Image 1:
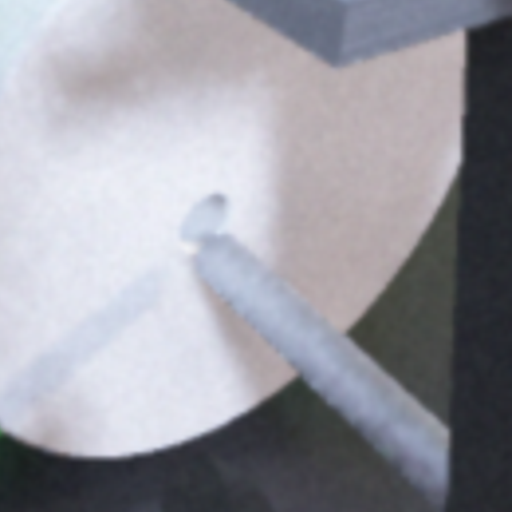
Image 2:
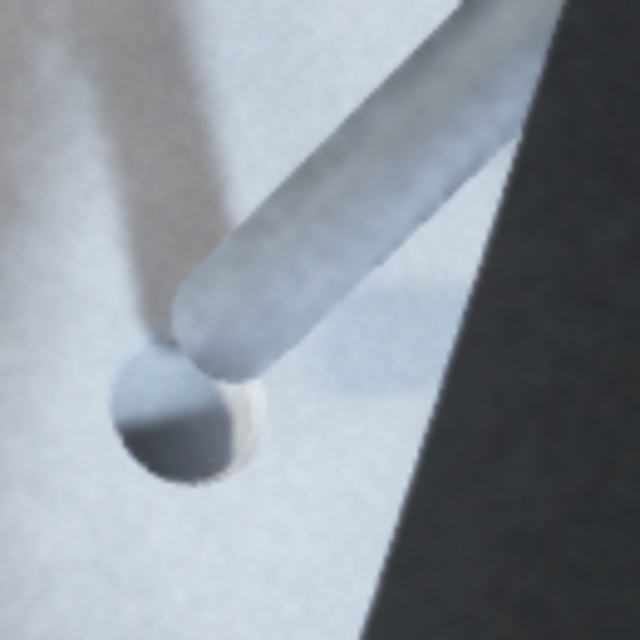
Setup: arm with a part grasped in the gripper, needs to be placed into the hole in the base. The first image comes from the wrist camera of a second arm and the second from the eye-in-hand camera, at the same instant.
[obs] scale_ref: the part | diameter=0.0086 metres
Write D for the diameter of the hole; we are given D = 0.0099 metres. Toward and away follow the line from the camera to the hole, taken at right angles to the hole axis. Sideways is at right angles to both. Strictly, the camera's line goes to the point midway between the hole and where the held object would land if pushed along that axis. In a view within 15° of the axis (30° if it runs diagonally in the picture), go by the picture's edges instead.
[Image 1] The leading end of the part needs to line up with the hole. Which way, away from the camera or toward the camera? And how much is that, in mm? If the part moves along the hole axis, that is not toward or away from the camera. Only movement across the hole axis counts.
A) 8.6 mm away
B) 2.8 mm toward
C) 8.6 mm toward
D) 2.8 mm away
B
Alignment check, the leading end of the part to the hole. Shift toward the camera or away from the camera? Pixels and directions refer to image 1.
Toward
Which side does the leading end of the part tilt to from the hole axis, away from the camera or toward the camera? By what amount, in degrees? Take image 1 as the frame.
5.5° away
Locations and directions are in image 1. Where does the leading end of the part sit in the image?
(217, 255)
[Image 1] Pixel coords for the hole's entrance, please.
(206, 223)
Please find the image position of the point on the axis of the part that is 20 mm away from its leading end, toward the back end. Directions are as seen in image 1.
(292, 326)
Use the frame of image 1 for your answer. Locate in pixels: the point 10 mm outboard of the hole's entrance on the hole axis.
(246, 257)
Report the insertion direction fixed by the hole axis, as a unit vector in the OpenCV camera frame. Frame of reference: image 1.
[-0.54, -0.45, 0.71]
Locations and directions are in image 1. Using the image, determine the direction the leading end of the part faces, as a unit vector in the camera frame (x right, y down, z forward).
[-0.46, -0.43, 0.78]
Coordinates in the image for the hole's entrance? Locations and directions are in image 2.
(188, 403)
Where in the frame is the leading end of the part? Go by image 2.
(229, 321)
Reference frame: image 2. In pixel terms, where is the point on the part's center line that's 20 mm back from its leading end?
(391, 163)
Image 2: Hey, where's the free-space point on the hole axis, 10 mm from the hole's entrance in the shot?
(257, 315)
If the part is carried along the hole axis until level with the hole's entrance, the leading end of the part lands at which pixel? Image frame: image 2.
(205, 352)
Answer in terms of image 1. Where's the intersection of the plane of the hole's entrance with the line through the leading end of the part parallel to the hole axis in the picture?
(203, 243)
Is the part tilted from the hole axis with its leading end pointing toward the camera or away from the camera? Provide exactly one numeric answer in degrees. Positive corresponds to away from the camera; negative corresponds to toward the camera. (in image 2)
0.6
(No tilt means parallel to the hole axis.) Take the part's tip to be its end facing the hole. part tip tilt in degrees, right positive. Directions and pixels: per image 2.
-5.8
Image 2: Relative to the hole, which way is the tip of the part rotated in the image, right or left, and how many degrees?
Left, 5.8 degrees
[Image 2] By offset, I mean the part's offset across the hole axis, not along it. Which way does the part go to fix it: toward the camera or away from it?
Toward the camera, 3.7 mm.
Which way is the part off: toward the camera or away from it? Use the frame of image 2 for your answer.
Away from the camera, 3.7 mm.
